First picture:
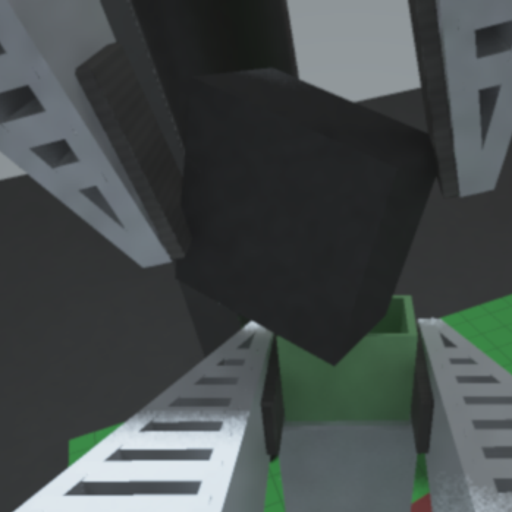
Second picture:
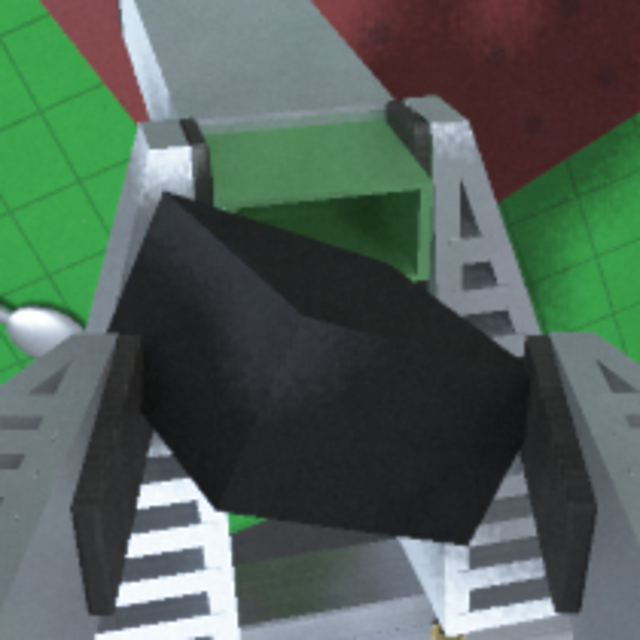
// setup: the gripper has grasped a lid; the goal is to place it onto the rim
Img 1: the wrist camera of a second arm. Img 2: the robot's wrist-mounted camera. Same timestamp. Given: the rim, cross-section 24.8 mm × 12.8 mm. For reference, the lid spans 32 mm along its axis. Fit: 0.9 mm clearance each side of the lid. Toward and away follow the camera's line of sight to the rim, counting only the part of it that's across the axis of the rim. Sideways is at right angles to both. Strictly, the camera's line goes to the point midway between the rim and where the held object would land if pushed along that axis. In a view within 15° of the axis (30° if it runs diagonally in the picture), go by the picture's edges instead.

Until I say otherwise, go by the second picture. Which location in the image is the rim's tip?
[330, 243]

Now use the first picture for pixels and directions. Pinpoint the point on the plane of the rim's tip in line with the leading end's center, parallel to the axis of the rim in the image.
[286, 327]

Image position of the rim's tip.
[347, 314]

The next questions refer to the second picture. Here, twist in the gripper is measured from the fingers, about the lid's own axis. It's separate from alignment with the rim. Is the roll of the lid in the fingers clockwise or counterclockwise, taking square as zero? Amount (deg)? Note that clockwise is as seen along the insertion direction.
clockwise, 27.8°

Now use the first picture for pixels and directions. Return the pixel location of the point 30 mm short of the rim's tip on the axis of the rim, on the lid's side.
[346, 153]

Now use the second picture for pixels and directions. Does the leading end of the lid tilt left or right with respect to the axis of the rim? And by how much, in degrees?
left, 14.3°

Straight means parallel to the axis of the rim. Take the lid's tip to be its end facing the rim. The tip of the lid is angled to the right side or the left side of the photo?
It is angled to the left side.

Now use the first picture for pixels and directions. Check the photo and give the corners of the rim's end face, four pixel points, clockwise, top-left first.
[282, 295], [411, 295], [417, 335], [276, 336]

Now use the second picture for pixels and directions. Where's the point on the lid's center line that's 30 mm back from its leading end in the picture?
[383, 433]

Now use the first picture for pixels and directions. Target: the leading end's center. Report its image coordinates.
[284, 299]

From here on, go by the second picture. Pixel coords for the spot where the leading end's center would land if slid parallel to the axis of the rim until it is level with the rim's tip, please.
[240, 281]

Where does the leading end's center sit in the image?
[249, 305]

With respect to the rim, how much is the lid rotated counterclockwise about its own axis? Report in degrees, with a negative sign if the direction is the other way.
-28.6

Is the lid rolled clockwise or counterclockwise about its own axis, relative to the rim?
clockwise

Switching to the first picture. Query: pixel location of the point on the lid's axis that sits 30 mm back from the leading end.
[322, 125]

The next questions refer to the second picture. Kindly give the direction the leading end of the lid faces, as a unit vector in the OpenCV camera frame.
[-0.48, -0.46, 0.75]

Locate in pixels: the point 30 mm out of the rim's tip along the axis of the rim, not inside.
[402, 375]

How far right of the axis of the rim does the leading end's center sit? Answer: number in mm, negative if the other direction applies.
-11.5

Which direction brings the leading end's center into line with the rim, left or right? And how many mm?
right, 11.5 mm

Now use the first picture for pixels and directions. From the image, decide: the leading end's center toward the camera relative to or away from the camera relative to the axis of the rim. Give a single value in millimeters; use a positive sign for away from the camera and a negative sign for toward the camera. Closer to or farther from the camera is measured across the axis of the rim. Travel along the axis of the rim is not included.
-3.0

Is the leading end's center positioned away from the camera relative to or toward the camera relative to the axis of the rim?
toward
